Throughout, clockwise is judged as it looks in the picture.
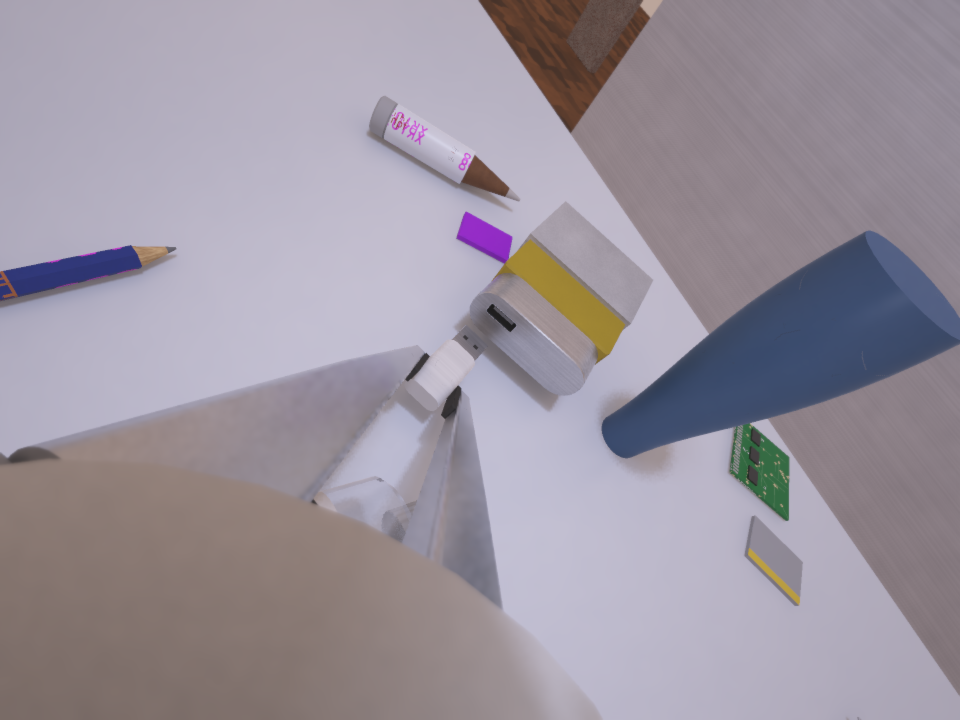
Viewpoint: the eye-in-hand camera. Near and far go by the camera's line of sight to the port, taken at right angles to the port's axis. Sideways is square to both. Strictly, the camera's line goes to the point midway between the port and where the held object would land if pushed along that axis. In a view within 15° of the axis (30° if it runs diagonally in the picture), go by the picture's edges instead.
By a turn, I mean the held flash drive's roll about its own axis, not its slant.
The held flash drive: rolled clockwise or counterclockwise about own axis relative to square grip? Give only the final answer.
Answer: counterclockwise
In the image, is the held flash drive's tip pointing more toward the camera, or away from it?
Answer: away
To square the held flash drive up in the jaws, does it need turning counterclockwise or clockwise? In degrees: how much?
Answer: 5 deg clockwise
